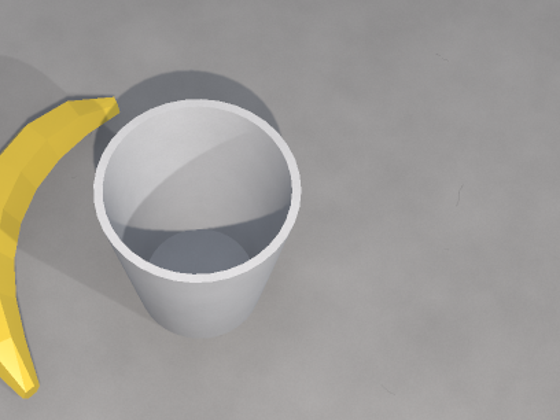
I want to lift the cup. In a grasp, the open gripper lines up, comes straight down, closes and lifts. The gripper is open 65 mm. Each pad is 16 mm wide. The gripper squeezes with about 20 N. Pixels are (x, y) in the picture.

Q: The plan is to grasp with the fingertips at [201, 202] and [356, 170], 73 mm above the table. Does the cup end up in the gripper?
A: Yes
